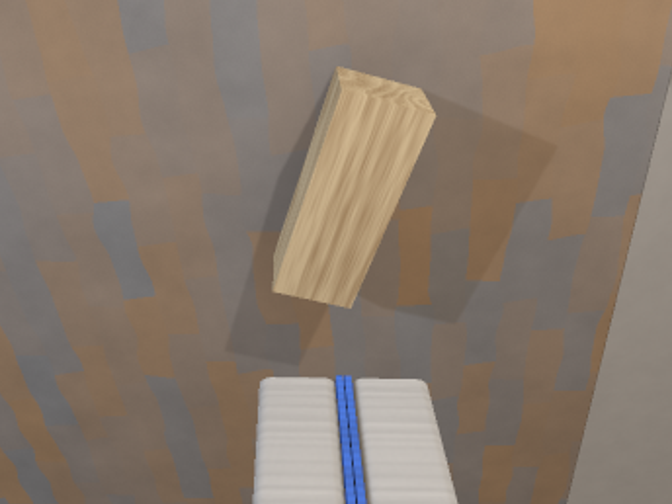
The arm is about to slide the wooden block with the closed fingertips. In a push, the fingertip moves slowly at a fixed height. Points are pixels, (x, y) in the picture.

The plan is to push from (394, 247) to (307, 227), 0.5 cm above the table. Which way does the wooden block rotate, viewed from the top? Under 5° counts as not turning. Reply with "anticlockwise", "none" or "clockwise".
clockwise
